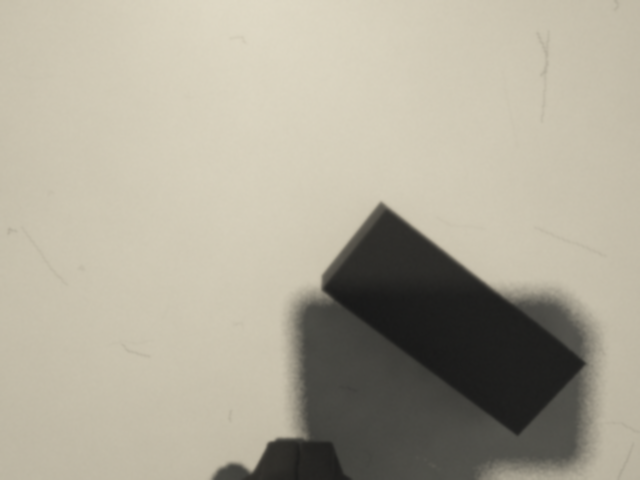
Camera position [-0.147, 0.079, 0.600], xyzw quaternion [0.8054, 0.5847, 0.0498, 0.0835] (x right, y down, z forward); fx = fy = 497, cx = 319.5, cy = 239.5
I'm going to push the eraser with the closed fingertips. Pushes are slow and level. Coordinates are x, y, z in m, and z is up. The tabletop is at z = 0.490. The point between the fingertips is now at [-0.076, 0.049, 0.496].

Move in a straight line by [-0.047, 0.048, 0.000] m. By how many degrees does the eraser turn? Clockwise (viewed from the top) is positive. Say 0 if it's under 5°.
52

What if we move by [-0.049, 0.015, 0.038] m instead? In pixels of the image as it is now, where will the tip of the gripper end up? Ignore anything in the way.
[277, 330]
